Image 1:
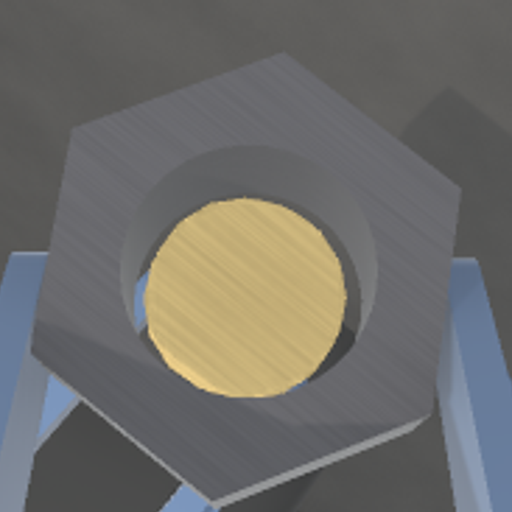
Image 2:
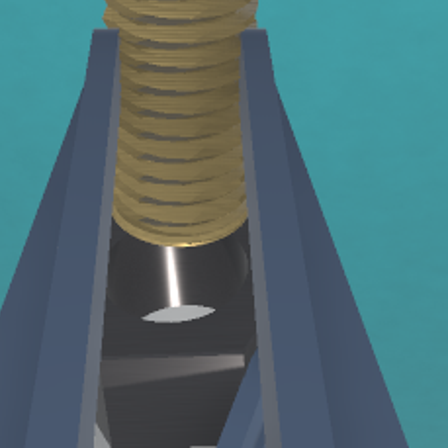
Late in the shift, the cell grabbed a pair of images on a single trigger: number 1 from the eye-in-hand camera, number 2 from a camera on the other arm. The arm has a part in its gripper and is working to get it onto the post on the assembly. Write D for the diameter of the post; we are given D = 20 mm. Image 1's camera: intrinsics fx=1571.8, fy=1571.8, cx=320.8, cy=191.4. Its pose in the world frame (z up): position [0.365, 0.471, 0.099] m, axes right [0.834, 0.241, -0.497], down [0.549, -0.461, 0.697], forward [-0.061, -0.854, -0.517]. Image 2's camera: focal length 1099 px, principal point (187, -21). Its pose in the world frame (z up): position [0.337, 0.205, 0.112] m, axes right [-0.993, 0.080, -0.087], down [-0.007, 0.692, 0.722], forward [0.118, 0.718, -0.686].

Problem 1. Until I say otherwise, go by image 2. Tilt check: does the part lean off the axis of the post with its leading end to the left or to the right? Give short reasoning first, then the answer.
Leading end at (174, 267)
10 mm back along its center line: (179, 320)
If it were straight, that would be at (174, 324)
The difference has a component of 5.6 px to the right
At about 6.96 px/mm, that's 5.6 / 6.96 = 0.8 mm
Its back end leans asin(0.8 / 10) = 5° that way, so its leading end points to the left
Answer: left
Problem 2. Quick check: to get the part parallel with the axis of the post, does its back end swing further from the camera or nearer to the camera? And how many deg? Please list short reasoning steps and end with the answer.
Leading end at (174, 267)
10 mm back along its center line: (179, 320)
If it were straight, that would be at (174, 324)
The difference has a component of 3.4 px further from the camera
At about 4.76 px/mm, that's 3.4 / 4.76 = 0.7 mm
Its back end leans asin(0.7 / 10) = 4° that way, so its leading end points nearer to the camera
Answer: nearer, 4°
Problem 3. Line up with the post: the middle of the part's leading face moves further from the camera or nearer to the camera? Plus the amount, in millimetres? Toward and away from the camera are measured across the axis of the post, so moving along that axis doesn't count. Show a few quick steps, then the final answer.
Leading end at (174, 267), post at (179, 206)
Gap along the axis ≈ 9.7 mm
Pushed straight on, it lands at (174, 209)
Its miss has a component of 3.8 px nearer to the camera
Scale that way ≈ 4.31 px/mm
Offset = 3.8 / 4.31 = 0.9 mm
Answer: further, 0.9 mm
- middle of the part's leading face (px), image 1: (248, 303)
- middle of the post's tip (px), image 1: (246, 297)
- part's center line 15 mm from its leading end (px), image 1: (249, 273)
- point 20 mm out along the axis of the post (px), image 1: (250, 282)
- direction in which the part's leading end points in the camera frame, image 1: [-0.05, 0.23, 0.97]
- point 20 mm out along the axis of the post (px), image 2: (179, 322)
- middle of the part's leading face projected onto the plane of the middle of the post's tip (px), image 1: (246, 309)
